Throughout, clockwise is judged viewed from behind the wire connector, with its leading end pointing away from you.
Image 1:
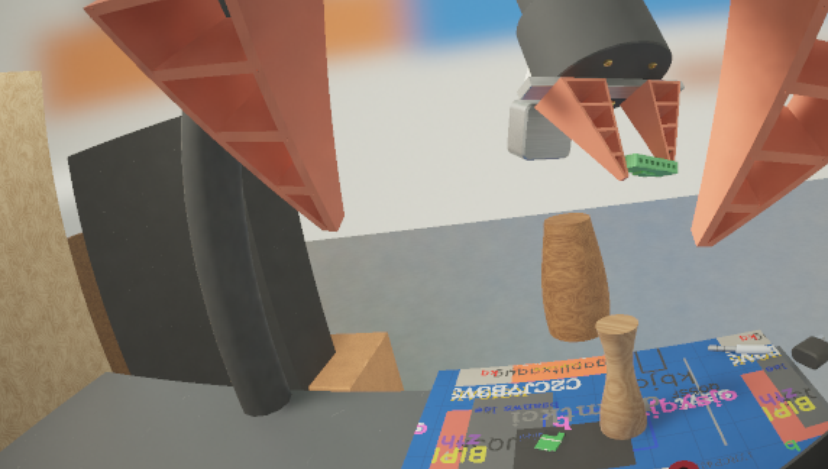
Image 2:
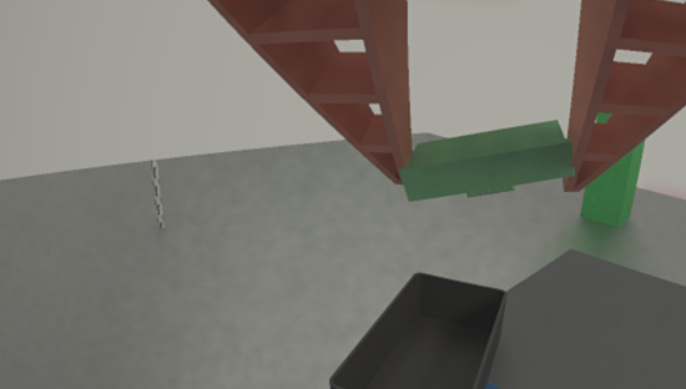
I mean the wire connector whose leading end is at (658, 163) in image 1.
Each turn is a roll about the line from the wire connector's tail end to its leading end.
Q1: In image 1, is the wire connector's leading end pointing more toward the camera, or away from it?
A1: toward

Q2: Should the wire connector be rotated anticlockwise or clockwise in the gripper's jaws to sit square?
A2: clockwise
